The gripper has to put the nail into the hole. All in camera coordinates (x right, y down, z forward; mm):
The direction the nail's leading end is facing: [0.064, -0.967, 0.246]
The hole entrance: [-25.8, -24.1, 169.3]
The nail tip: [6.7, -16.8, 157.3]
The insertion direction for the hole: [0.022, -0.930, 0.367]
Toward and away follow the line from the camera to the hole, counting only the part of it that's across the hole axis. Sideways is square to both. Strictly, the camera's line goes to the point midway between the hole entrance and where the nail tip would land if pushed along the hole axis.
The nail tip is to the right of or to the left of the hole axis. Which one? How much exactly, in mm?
right, 31.9 mm
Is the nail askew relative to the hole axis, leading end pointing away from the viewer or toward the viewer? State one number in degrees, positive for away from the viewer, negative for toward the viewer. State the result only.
-7
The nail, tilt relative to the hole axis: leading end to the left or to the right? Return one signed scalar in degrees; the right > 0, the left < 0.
2
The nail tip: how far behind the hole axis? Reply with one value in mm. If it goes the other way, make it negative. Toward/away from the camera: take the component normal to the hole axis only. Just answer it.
-11.0
